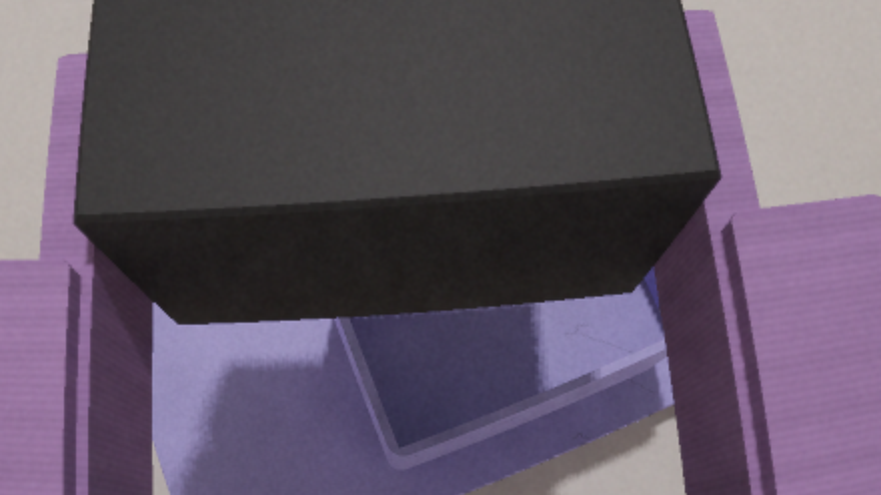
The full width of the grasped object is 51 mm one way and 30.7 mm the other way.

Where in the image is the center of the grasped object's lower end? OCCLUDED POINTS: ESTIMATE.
[396, 186]

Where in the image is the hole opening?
[519, 291]

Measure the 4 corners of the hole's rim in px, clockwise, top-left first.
[326, 257], [623, 147], [706, 319], [399, 448]

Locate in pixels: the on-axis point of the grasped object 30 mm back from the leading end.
[387, 62]

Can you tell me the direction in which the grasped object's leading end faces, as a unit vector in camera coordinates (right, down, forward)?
[0.03, 0.47, 0.88]

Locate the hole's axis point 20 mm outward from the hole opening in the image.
[537, 255]

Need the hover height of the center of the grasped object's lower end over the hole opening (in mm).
40.3 mm

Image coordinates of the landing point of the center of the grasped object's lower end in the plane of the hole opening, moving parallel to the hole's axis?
[395, 276]

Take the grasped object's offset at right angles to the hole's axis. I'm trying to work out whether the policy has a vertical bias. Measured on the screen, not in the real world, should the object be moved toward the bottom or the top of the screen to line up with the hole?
Bottom

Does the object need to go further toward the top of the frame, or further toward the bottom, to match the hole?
Further toward the bottom

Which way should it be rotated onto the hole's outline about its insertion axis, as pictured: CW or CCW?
CCW

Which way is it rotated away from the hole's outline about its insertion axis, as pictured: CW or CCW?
CW
